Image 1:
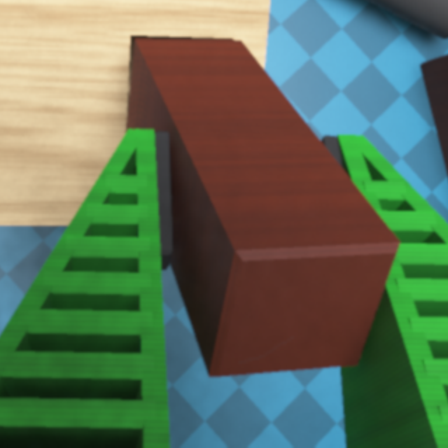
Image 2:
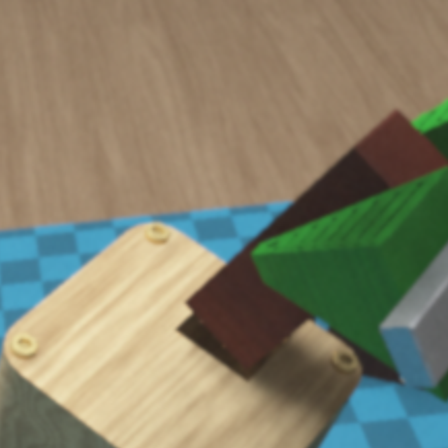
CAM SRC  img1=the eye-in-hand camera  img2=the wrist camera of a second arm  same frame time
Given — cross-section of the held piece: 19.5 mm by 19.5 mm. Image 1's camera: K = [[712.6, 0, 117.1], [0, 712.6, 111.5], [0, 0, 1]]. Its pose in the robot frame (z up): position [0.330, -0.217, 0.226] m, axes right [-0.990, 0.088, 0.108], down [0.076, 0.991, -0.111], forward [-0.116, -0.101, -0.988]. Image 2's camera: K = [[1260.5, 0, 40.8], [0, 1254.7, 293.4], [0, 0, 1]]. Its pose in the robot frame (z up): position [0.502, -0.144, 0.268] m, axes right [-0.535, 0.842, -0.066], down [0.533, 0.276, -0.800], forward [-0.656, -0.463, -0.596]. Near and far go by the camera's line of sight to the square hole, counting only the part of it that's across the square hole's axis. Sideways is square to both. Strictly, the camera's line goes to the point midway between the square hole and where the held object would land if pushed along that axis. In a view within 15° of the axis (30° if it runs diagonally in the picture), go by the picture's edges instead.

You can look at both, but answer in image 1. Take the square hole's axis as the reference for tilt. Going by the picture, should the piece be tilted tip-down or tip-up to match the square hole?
tip-down
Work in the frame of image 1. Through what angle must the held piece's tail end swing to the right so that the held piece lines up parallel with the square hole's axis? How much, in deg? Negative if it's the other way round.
-4
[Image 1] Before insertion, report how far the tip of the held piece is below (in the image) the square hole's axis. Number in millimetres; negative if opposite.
-1
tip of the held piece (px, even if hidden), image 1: [180, 86]
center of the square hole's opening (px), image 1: [179, 87]
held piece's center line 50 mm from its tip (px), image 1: [278, 269]
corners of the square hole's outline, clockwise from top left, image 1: [130, 34], [233, 38], [225, 138], [125, 137]
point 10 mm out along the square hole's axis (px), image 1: [189, 97]
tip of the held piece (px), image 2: [234, 316]
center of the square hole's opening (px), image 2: [234, 331]
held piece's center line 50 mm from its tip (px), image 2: [385, 187]
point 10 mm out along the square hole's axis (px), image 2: [248, 302]
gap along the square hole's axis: 5 mm
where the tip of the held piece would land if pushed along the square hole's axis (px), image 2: [228, 330]
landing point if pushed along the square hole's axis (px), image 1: [176, 81]
